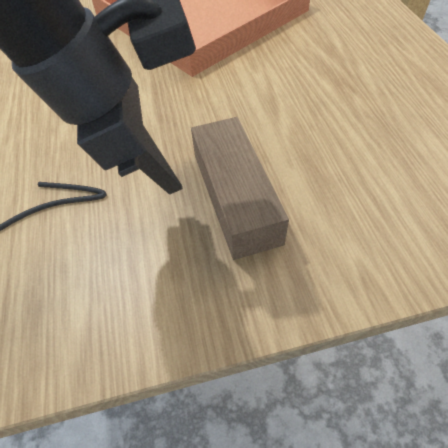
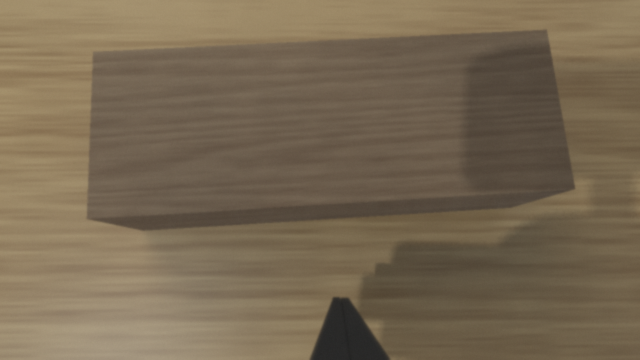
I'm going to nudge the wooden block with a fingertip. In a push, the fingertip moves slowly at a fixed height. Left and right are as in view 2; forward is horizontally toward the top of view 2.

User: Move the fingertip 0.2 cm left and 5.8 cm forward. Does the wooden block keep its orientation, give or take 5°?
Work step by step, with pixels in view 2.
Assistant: The push goes from (339, 319) to (333, 148).
In view 2, it goes mostly up.
The center of mass is at (326, 139). Projected to the push's height, it's at (328, 129).
The push's line passes through the center of mass.
Pushing up, through the center of mass, slides it with almost no turn.
Answer: Yes.

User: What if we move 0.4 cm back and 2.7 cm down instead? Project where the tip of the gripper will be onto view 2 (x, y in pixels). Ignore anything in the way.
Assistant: (335, 321)

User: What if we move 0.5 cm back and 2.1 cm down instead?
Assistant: (336, 326)
